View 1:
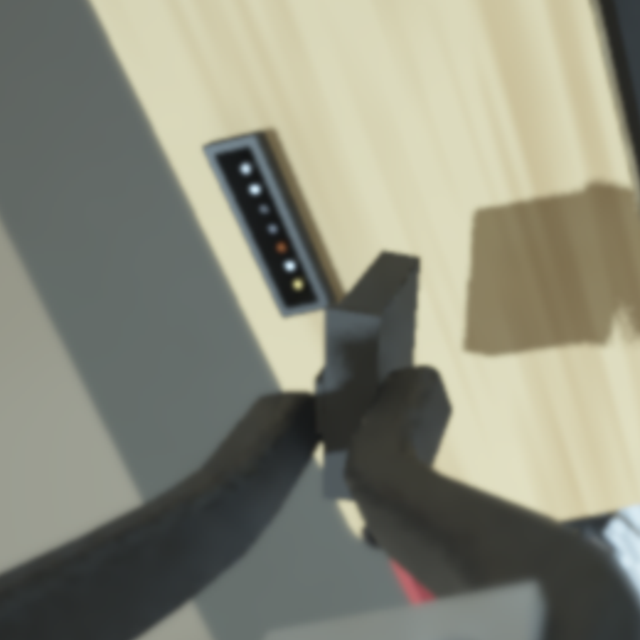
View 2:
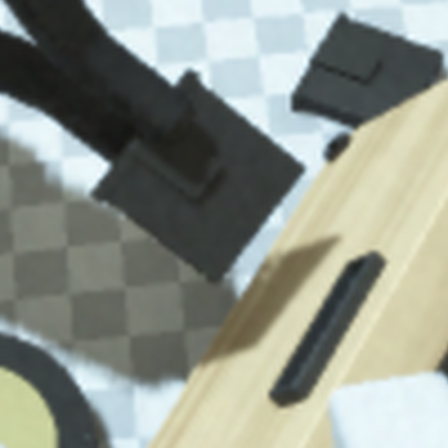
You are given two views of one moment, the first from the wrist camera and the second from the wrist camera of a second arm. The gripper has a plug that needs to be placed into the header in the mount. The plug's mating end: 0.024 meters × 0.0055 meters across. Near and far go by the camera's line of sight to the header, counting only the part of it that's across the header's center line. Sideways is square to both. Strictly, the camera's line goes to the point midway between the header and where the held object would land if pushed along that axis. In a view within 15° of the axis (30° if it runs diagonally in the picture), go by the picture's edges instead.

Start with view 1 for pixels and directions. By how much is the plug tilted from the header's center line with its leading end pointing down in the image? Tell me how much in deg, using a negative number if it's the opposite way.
0
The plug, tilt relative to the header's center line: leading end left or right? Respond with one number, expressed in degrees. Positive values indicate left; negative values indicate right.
2
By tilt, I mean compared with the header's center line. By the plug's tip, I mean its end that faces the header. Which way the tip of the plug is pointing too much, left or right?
It points too much to the left.
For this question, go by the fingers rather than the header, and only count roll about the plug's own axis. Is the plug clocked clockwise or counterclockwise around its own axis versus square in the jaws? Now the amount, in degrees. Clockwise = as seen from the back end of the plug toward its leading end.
22° clockwise
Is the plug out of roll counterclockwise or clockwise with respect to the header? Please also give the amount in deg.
24° clockwise
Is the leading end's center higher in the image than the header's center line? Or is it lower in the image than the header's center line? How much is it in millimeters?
11.5 mm lower
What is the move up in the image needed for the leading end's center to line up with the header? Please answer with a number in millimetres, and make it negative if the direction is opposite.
11.5
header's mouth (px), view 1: (268, 231)
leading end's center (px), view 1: (397, 331)
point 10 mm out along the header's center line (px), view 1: (240, 252)
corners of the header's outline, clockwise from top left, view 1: (212, 153), (250, 144), (320, 302), (285, 310)
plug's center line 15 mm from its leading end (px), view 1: (370, 376)
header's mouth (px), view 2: (320, 321)
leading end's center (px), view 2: (259, 225)
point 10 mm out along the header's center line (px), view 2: (270, 281)
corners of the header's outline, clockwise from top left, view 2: (347, 264), (366, 256), (292, 382), (273, 388)
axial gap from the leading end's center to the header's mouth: 11.3 mm
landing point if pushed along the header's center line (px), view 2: (311, 268)
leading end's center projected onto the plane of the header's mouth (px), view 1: (416, 303)
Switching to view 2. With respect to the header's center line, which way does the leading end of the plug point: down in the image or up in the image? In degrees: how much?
1° up
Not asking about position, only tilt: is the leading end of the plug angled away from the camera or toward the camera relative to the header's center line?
toward
